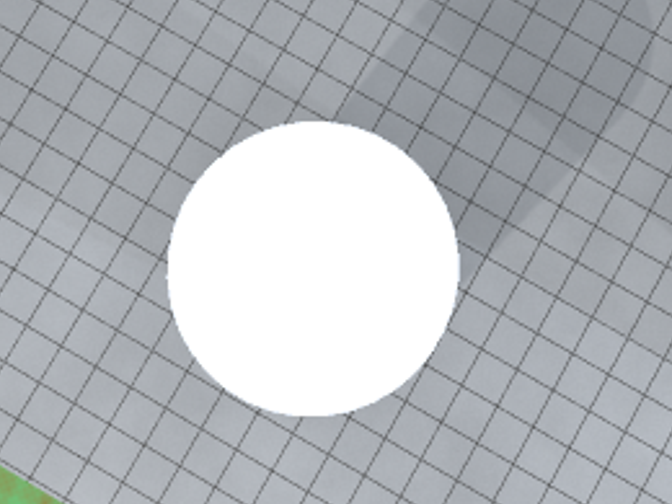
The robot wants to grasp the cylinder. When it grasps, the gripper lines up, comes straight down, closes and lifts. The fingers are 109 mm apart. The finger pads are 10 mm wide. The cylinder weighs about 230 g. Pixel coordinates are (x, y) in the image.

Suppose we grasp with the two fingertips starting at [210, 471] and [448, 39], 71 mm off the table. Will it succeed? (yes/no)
yes
